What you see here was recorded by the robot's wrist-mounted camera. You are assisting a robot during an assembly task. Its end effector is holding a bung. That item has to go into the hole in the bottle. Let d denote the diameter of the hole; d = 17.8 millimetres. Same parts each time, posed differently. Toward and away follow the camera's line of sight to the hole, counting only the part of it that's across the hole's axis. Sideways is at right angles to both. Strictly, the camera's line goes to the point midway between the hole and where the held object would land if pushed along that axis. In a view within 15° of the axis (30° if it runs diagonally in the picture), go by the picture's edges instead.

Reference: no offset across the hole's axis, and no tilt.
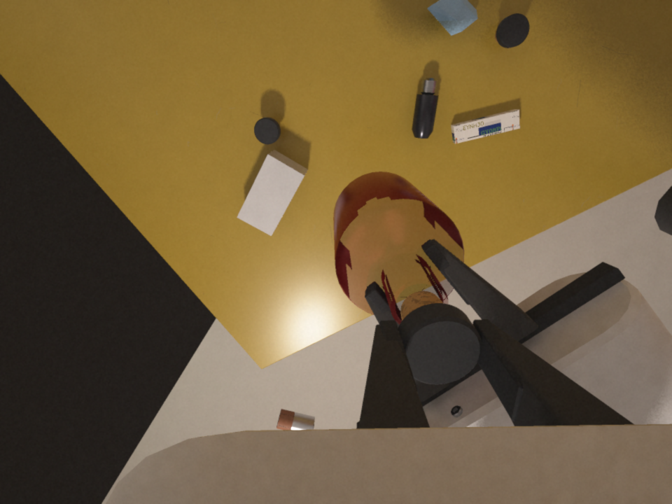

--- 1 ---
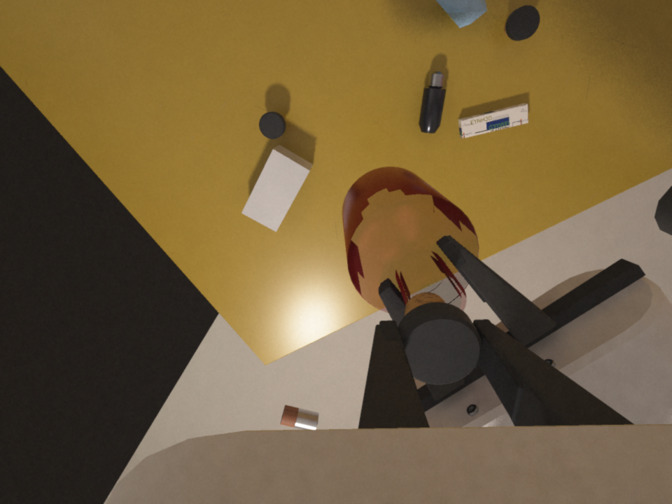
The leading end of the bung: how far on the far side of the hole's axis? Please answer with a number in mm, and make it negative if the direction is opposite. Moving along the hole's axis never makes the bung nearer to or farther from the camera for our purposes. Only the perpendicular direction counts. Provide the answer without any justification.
0.5
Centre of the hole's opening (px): [436, 302]

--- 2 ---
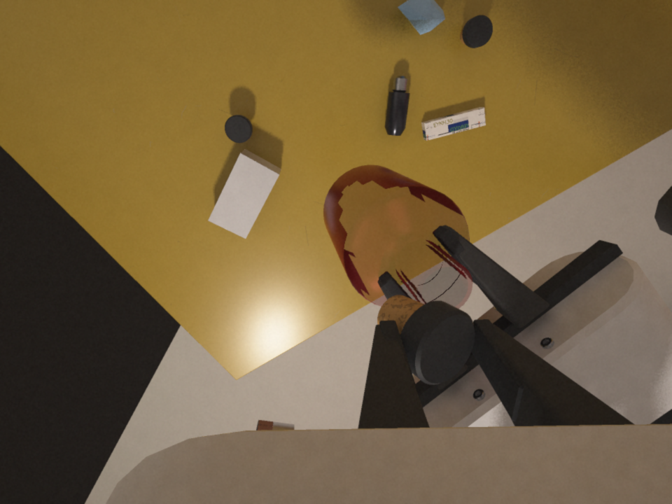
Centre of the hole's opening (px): [445, 289]

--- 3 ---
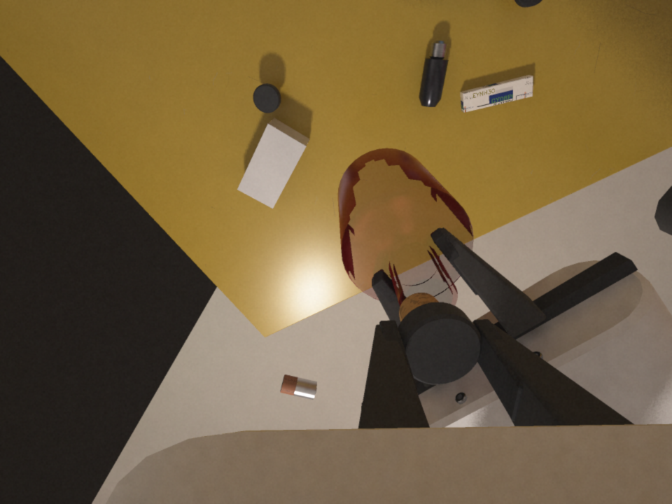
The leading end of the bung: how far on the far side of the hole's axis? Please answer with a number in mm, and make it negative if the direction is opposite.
1.7
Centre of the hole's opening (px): [428, 299]

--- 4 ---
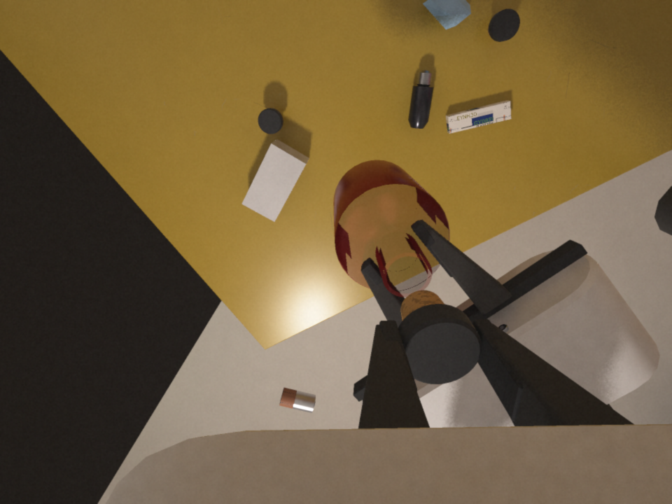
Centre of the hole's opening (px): [407, 275]

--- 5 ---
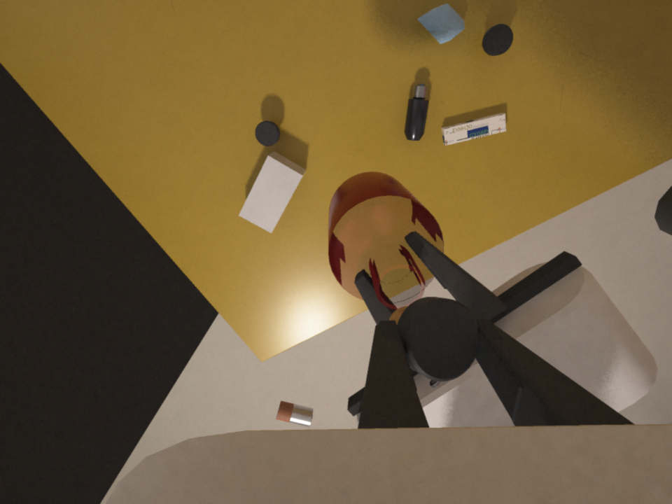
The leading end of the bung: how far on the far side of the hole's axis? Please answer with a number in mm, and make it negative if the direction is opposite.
2.4
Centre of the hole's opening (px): [400, 287]

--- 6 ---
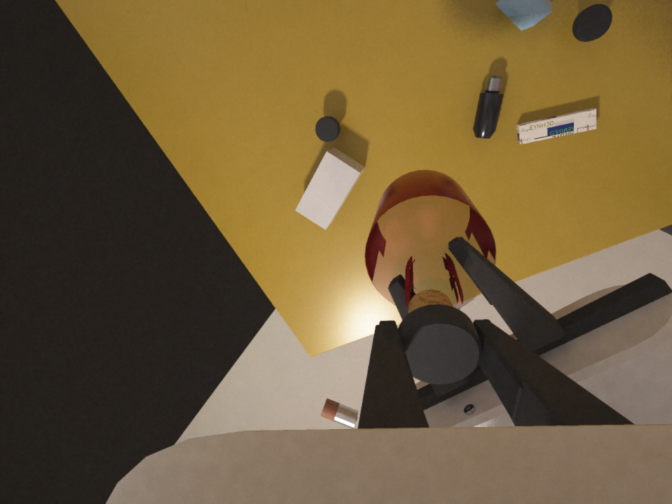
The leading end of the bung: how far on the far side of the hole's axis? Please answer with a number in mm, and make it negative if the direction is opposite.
-0.3
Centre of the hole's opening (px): [433, 298]

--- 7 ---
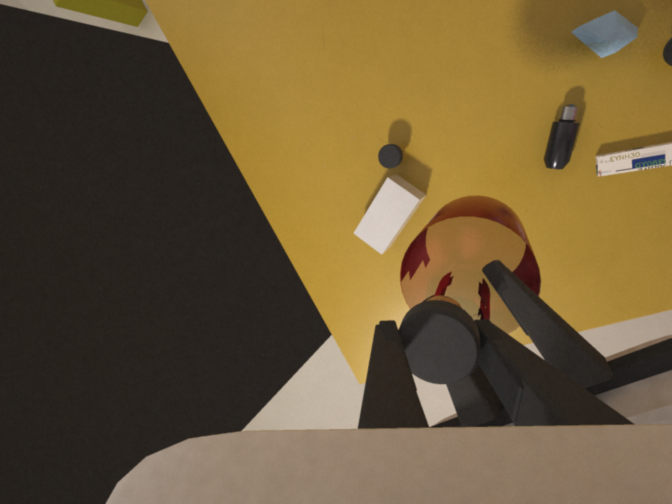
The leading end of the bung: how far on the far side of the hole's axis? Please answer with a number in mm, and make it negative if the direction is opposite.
-1.0
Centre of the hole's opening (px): [457, 318]
